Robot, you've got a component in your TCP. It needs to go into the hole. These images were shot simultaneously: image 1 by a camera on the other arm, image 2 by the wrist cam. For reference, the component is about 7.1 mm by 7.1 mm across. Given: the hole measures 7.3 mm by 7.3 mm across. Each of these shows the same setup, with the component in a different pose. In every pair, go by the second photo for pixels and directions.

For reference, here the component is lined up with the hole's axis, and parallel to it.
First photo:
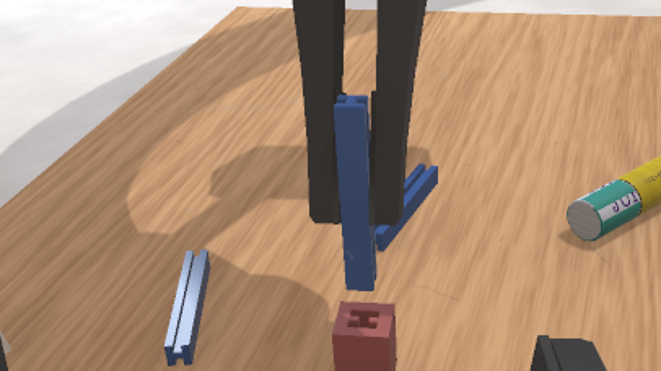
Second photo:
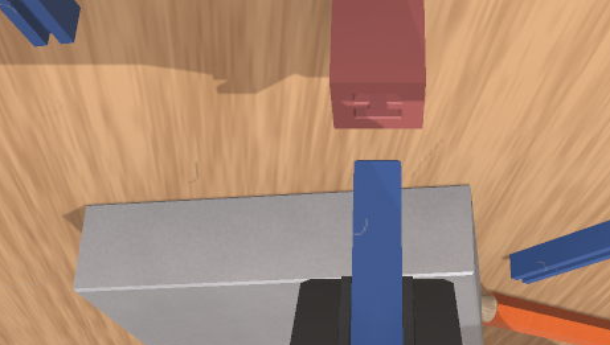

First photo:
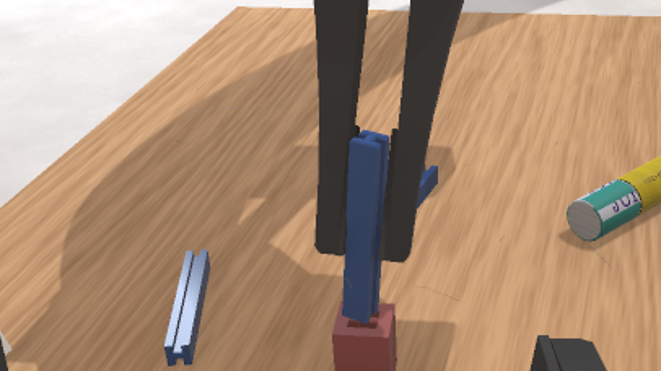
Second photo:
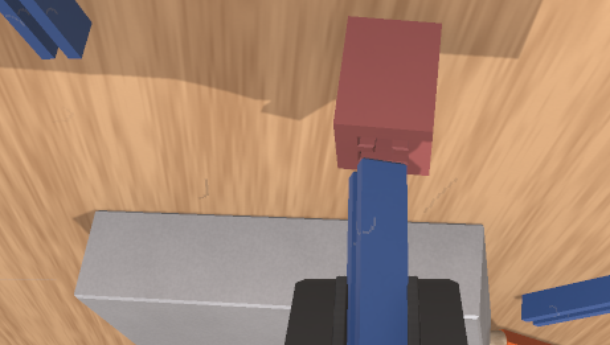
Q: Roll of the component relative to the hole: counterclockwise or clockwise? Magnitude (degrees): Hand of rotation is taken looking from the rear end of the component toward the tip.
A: 18° clockwise

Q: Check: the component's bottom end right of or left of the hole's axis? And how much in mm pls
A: 1 mm left

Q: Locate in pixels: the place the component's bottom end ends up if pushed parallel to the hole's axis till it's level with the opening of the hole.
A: [379, 154]

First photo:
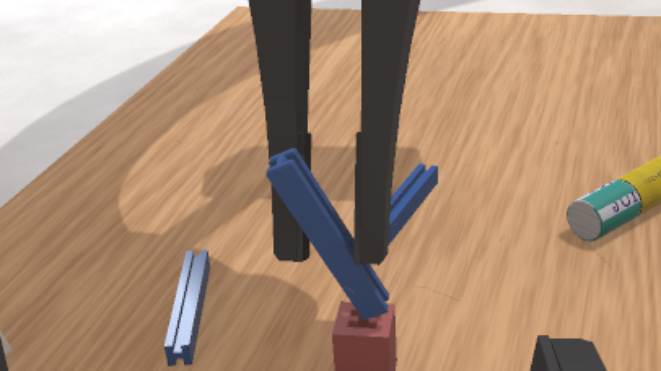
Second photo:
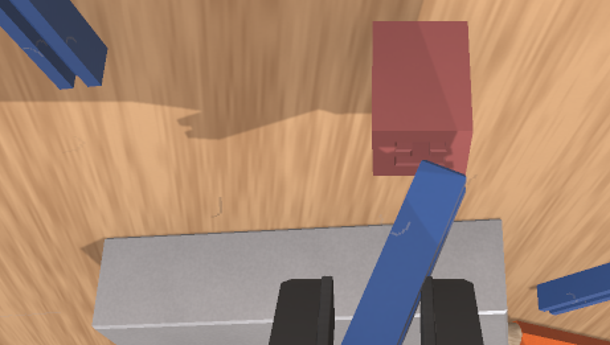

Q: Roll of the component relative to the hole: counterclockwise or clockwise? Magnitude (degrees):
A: 2° counterclockwise

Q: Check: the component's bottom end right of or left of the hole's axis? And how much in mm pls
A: 4 mm right

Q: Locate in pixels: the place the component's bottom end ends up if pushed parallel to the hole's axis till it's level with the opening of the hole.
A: [444, 153]

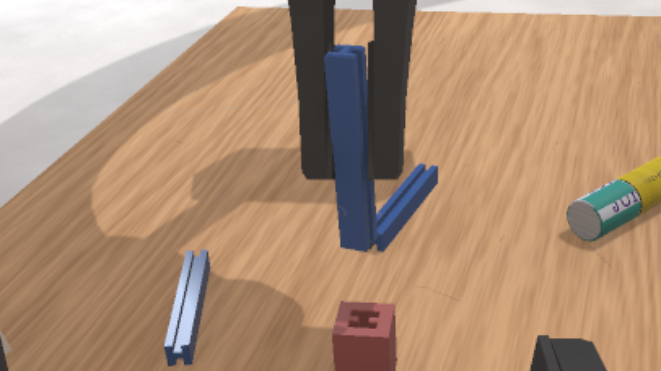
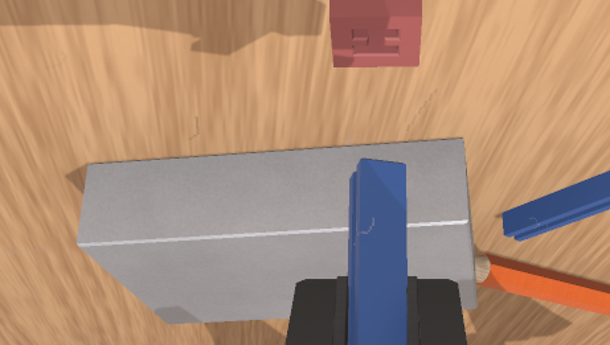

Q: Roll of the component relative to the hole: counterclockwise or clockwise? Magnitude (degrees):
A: 15° clockwise

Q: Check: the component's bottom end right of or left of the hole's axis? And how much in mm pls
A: 0 mm

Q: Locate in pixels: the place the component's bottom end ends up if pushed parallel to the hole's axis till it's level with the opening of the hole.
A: [375, 42]
